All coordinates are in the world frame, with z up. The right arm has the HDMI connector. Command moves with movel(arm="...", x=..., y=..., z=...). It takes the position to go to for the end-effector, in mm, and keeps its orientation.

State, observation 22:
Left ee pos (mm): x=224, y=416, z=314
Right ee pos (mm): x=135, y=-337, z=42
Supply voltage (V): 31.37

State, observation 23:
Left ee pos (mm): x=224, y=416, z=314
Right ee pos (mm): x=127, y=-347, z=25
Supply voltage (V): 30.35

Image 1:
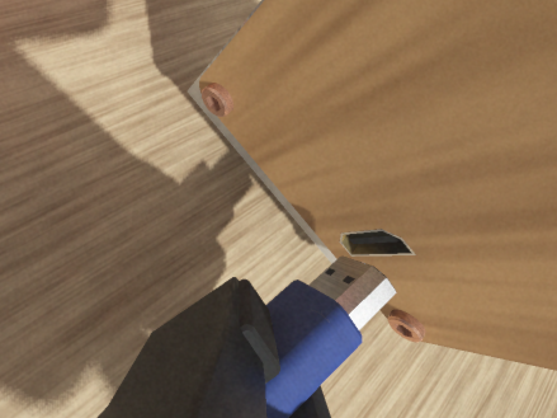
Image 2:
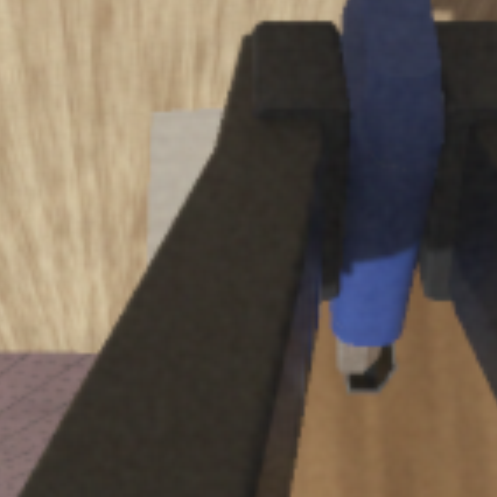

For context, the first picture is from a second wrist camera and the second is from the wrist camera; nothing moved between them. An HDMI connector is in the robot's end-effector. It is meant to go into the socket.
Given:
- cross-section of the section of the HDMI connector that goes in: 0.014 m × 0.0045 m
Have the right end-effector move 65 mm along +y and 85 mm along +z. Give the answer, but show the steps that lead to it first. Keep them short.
Now at x=127, y=-347, z=25
Move by x=0, y=65, z=85
x: 127 + 0 = 127
y: -347 + 65 = -282
z: 25 + 85 = 110
Final answer: movel(arm="right", x=127, y=-282, z=110)
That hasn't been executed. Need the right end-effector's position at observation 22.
x=135, y=-337, z=42
